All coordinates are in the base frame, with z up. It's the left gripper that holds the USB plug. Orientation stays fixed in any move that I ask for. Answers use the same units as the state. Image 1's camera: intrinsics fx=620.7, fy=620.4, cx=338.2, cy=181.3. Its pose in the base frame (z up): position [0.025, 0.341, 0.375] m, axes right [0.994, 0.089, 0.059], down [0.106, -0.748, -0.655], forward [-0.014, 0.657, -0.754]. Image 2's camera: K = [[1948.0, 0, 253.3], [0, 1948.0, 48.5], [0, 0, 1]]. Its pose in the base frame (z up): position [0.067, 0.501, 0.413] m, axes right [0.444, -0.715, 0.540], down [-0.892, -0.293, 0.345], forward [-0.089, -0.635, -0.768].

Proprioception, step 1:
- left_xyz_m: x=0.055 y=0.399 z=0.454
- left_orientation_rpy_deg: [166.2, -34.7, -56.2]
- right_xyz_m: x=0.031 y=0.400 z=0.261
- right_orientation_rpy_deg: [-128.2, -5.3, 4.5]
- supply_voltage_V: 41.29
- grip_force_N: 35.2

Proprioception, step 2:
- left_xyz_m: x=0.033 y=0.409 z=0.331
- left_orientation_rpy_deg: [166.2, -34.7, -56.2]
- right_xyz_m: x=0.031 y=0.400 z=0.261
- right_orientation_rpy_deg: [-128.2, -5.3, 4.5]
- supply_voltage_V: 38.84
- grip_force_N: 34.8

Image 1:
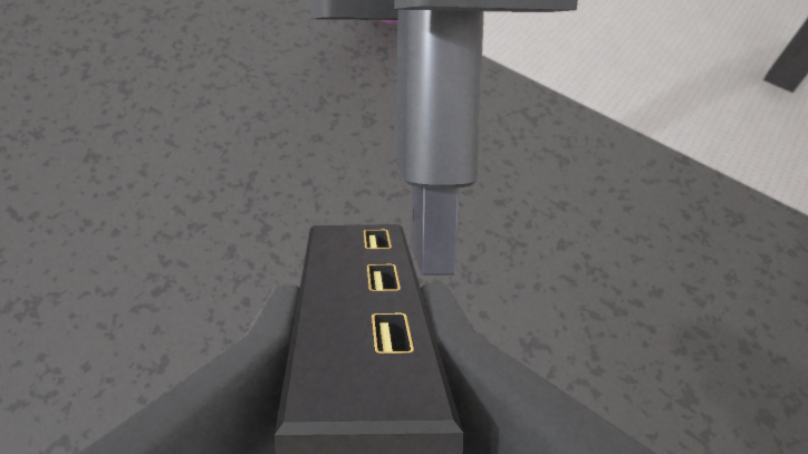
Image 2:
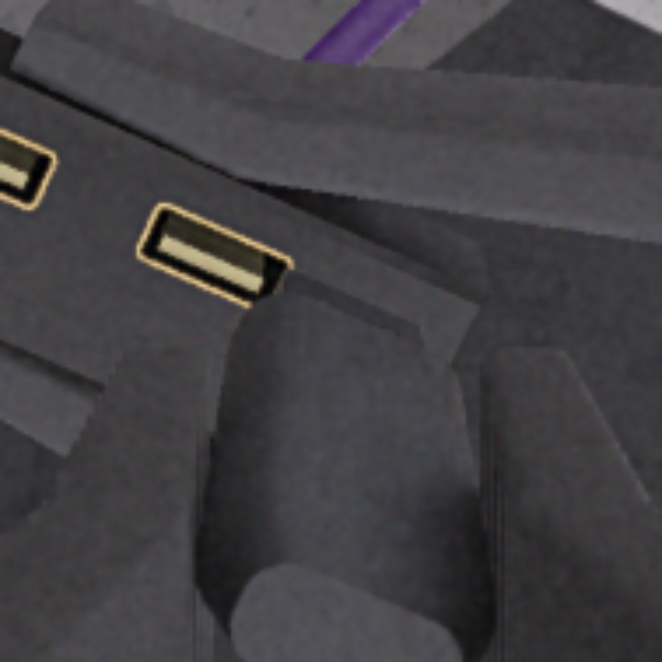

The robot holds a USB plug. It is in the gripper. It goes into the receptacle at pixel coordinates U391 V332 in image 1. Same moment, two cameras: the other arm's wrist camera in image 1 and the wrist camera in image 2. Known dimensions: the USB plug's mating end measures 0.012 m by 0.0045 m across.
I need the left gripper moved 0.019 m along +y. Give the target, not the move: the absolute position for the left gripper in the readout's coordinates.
x=0.033 y=0.428 z=0.331
